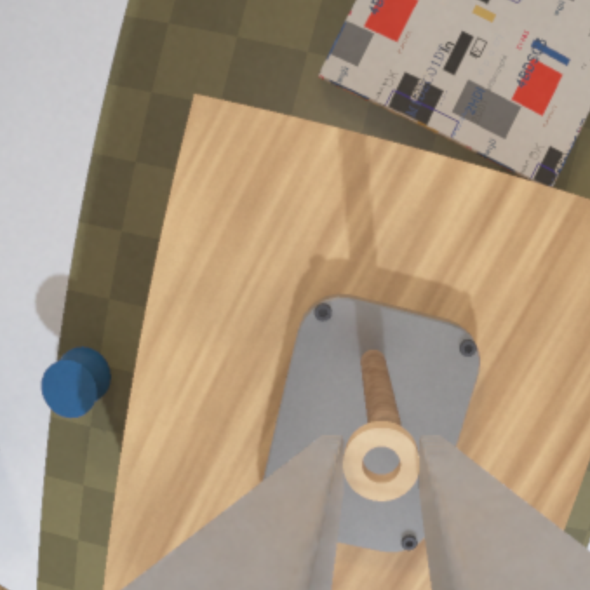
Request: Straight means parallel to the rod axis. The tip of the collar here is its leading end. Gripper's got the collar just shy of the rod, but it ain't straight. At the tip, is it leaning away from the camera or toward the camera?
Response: Away
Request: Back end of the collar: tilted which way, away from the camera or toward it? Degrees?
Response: Toward the camera, 6°
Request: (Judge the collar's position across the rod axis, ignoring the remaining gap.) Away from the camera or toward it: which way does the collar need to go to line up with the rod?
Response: toward
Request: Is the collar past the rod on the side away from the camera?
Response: Yes
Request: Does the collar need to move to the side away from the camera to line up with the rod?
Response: No
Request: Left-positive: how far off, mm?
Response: 1.8 mm
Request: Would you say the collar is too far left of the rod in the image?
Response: Yes
